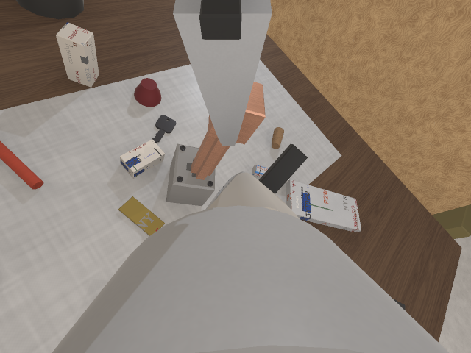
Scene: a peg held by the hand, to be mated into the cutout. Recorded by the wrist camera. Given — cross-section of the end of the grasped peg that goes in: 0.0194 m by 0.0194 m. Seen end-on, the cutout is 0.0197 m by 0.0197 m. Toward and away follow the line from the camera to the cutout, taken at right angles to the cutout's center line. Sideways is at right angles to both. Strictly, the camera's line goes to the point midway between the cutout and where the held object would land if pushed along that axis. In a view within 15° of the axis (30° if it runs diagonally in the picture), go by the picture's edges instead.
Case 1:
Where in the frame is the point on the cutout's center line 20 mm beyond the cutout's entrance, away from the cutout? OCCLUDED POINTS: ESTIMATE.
[201, 158]
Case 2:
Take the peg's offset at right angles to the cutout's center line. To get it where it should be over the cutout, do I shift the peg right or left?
left
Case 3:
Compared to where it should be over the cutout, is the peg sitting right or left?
right
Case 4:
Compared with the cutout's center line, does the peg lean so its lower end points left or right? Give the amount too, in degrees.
0 degrees
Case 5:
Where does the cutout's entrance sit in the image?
[196, 167]
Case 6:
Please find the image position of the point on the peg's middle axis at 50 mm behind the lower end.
[216, 142]
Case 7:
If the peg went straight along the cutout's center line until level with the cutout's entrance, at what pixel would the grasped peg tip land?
[200, 171]
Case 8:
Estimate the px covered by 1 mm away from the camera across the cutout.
0.9
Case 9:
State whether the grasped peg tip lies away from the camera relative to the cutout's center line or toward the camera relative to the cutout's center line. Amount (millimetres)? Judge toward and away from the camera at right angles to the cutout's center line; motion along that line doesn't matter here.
Toward, 1.3 mm
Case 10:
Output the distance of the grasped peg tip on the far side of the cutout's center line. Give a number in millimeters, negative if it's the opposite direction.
-1.3
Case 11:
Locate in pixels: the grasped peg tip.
[200, 170]
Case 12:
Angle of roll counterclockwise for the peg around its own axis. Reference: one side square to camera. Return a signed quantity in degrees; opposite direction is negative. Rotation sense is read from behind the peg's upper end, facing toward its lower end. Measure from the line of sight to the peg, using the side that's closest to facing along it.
22
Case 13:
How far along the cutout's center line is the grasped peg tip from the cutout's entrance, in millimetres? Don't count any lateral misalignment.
1.5 mm
